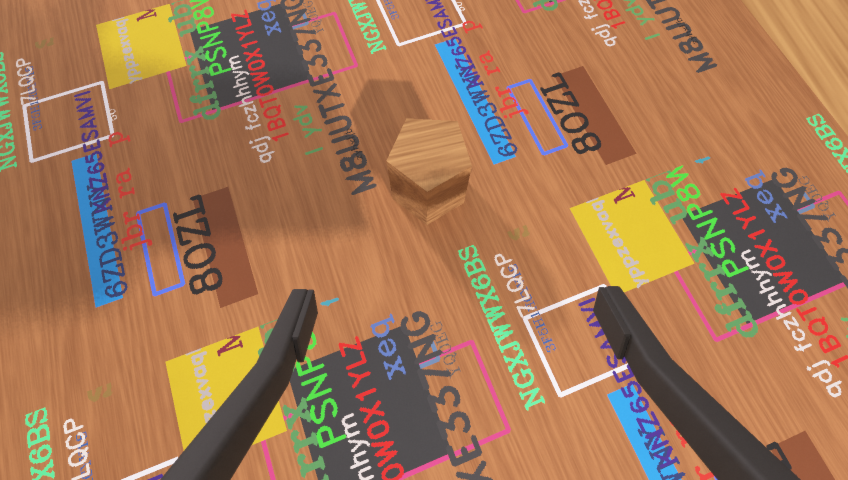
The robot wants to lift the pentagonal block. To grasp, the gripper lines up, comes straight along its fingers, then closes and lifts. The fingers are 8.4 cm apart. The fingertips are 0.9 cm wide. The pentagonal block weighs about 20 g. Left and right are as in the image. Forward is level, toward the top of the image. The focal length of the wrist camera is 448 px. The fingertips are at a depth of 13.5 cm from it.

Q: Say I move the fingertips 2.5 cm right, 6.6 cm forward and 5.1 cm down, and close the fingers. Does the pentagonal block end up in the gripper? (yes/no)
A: no
